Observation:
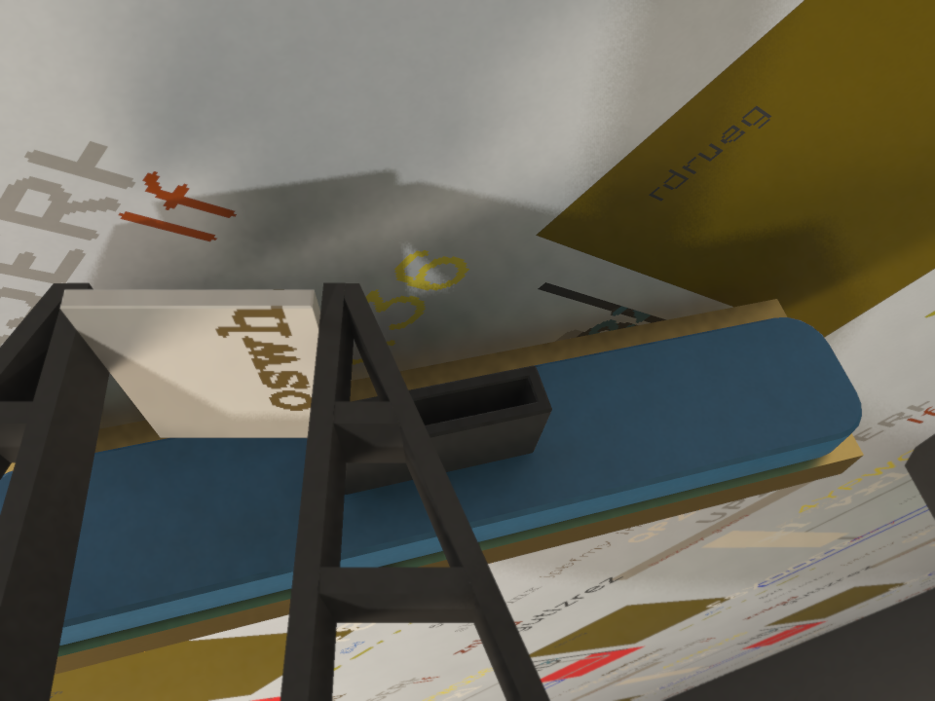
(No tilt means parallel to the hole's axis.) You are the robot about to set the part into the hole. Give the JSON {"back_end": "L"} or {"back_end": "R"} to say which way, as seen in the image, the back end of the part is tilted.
{"back_end": "L"}

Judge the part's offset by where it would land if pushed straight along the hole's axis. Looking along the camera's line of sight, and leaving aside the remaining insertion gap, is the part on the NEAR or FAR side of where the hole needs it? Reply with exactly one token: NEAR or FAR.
NEAR

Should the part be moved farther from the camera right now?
Yes

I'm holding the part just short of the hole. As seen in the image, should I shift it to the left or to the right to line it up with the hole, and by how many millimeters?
To the right, 24.4 mm

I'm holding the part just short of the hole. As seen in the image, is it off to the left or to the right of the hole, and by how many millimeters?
To the left, 24.4 mm

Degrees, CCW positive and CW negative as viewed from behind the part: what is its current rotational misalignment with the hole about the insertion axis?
-16°

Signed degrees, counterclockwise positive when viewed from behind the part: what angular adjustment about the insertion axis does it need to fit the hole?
+16

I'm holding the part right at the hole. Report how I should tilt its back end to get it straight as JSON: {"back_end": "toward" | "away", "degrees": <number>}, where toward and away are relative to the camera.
{"back_end": "away", "degrees": 3}

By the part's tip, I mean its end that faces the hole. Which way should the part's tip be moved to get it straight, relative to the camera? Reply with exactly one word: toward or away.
toward

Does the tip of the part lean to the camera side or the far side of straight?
It leans to the far side, by 3°.
